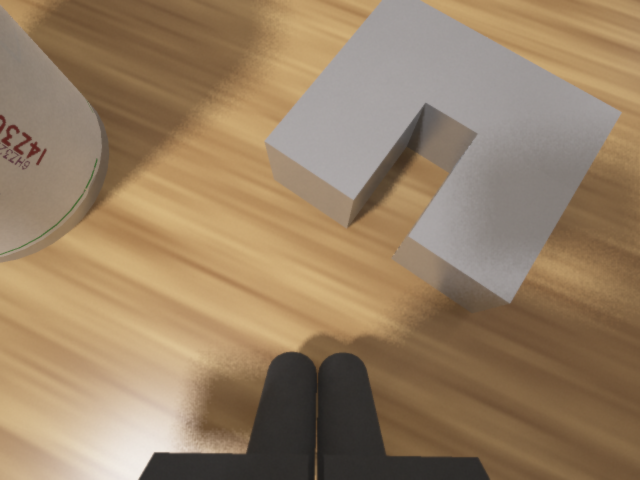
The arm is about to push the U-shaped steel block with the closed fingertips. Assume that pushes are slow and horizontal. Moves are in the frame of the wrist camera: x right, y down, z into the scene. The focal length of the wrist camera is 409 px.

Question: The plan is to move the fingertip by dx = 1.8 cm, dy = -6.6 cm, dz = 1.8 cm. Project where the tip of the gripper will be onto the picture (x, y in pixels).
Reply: [378, 134]

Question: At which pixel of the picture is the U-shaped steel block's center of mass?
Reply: [436, 143]

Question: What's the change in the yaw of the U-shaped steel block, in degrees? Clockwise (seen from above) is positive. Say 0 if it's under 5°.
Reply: 22
